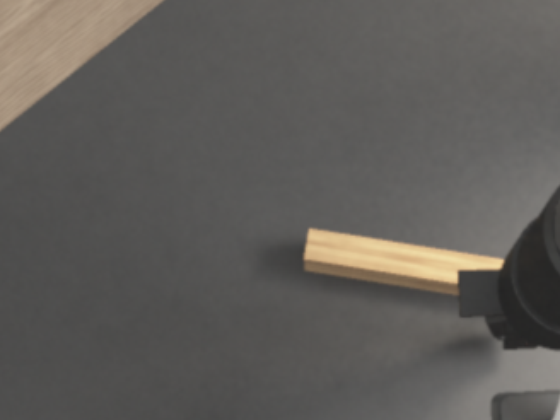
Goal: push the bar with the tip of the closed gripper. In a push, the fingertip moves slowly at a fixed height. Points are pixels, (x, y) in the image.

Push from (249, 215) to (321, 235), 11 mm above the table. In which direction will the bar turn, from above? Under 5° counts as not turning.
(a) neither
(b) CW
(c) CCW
a
